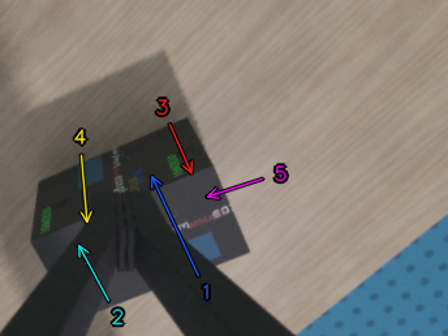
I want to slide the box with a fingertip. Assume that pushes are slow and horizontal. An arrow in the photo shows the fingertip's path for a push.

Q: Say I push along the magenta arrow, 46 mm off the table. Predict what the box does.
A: It slides along with almost no turn.
